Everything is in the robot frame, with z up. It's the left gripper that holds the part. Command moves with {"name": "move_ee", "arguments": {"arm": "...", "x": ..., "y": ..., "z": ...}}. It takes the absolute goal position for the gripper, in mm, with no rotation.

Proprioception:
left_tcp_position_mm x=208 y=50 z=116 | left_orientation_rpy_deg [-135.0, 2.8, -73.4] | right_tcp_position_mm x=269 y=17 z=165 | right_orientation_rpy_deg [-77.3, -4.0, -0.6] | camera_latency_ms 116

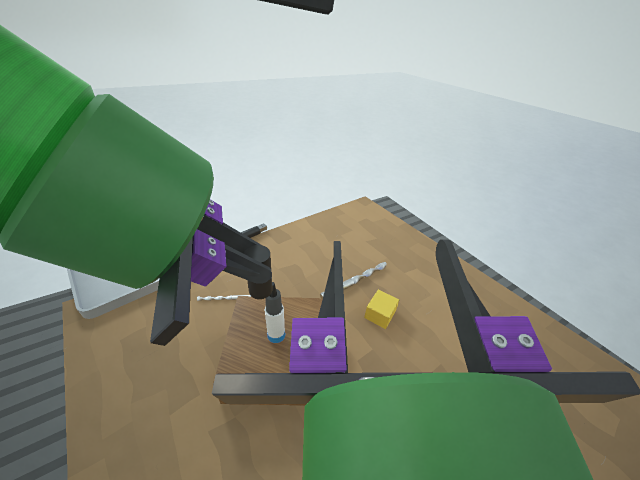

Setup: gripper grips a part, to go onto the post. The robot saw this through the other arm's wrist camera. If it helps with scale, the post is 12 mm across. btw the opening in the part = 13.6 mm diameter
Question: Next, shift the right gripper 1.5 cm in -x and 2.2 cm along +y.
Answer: {"name": "move_ee", "arguments": {"arm": "right", "x": 254, "y": 39, "z": 165}}
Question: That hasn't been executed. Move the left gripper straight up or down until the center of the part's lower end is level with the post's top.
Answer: {"name": "move_ee", "arguments": {"arm": "left", "x": 208, "y": 50, "z": 116}}
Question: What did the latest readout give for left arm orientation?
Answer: [-135.0, 2.8, -73.4]
